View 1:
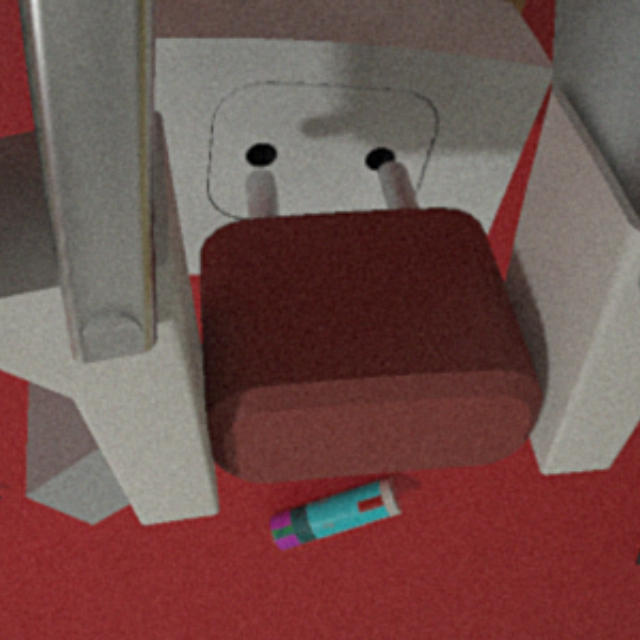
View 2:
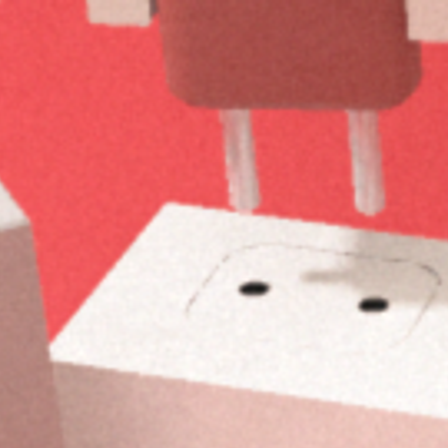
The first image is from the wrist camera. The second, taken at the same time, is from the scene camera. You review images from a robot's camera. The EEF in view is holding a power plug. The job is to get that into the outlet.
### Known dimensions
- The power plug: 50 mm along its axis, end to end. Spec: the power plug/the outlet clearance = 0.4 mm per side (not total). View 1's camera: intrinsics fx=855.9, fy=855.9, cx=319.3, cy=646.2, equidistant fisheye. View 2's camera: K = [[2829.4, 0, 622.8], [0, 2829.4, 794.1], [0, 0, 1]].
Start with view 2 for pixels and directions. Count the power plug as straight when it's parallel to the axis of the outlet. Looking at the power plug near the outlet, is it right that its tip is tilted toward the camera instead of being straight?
Yes

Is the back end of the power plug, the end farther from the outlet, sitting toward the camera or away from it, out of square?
Away from it

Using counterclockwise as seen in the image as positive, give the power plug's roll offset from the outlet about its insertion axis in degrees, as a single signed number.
9

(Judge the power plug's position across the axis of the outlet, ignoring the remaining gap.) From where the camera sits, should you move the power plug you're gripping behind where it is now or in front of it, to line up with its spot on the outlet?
In front

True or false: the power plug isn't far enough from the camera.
False

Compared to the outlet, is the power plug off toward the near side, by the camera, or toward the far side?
Toward the far side, 5.8 mm.
